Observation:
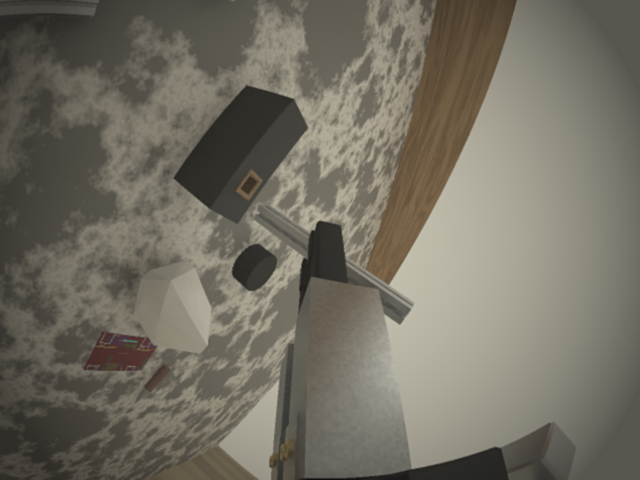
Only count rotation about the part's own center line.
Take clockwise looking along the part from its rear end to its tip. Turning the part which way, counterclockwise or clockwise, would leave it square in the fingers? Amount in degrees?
Counterclockwise, 17°
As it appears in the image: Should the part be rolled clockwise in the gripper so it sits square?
No
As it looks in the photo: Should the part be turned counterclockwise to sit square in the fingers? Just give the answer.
Yes
